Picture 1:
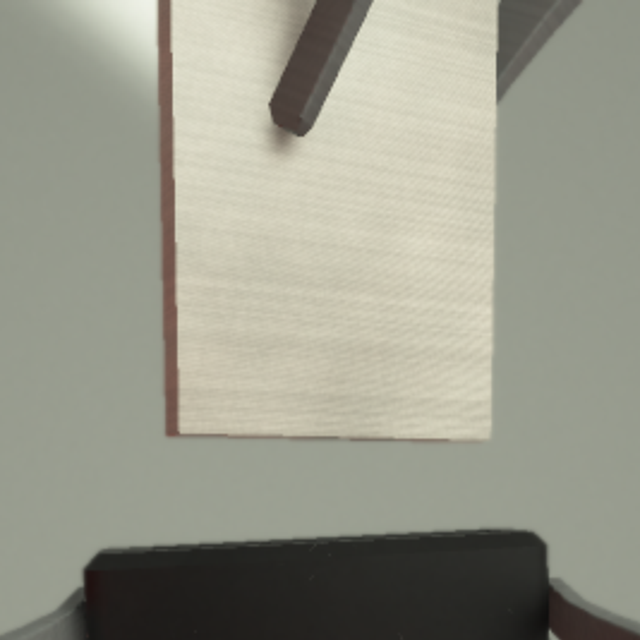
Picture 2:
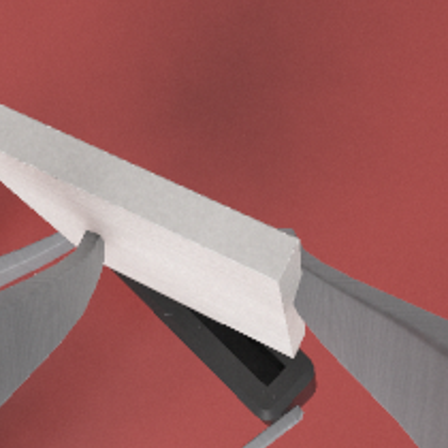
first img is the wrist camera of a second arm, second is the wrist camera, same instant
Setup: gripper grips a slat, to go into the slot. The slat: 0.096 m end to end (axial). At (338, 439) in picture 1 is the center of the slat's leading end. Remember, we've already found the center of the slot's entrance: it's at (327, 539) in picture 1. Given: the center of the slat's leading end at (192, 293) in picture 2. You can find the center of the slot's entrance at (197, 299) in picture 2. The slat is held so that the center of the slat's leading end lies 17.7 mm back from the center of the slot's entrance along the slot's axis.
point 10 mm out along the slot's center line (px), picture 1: (325, 483)
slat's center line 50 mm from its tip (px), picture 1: (338, 144)
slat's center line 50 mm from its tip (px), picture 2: (158, 248)
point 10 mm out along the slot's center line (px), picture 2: (191, 291)
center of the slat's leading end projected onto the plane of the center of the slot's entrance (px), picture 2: (202, 307)
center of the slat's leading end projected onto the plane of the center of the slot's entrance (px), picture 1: (342, 538)
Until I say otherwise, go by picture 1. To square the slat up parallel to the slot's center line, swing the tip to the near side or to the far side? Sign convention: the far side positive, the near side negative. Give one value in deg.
0
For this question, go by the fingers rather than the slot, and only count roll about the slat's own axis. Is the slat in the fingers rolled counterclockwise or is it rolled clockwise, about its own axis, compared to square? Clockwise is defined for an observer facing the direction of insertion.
clockwise
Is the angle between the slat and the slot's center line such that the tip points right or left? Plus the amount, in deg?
left, 2 degrees
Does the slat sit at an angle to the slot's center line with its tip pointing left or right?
left
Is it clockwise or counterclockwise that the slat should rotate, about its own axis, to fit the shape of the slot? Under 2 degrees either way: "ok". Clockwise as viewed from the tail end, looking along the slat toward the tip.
clockwise
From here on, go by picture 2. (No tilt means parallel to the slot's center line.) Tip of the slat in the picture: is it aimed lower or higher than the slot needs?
higher
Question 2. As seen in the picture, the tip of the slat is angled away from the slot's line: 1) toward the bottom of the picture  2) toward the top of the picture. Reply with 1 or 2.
2
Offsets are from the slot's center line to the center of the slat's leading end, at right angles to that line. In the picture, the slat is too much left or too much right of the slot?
Too much right
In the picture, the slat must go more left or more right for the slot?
More left
